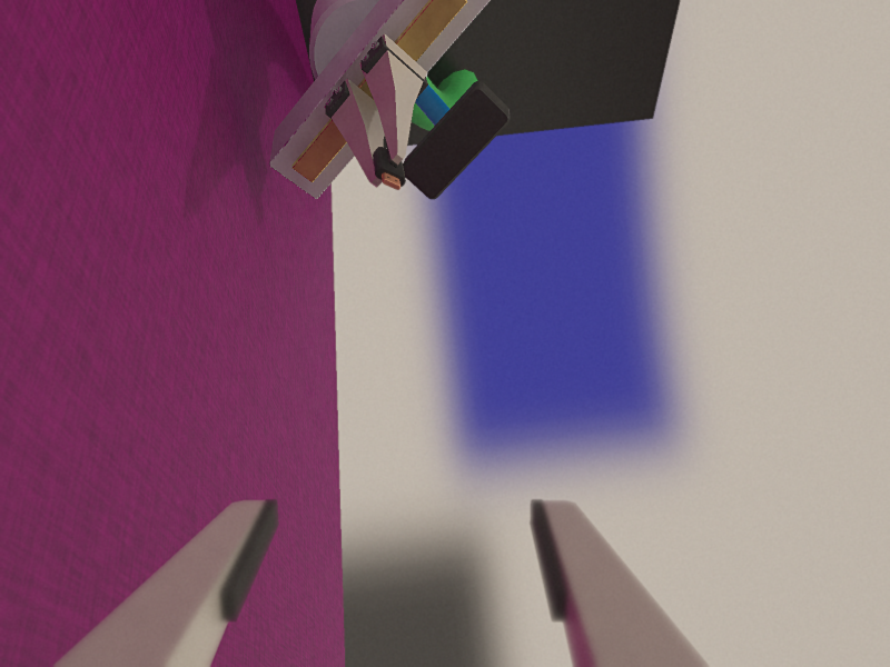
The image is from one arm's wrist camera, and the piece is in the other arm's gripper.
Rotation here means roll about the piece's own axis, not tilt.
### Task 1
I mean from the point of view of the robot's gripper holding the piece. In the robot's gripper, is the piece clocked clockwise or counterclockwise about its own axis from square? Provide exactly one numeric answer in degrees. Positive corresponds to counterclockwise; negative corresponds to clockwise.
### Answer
-14
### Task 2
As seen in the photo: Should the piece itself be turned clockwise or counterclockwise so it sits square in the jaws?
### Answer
Clockwise
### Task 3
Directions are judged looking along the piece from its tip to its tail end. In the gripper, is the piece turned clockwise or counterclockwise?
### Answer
Counterclockwise
